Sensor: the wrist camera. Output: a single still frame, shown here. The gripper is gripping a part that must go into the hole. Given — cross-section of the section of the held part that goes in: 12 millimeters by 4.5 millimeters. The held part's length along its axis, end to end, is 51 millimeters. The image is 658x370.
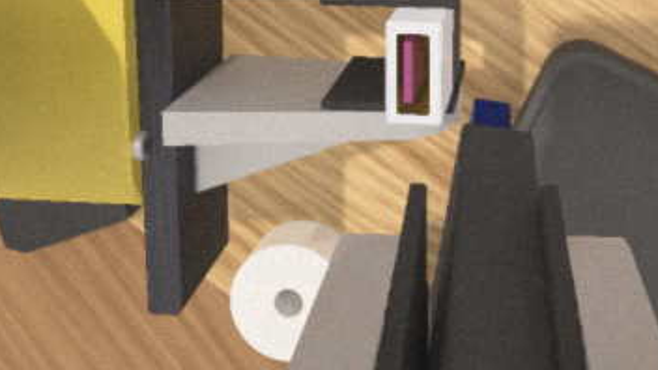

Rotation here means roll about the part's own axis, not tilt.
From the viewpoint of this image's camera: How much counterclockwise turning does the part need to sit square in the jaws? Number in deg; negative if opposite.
9.0
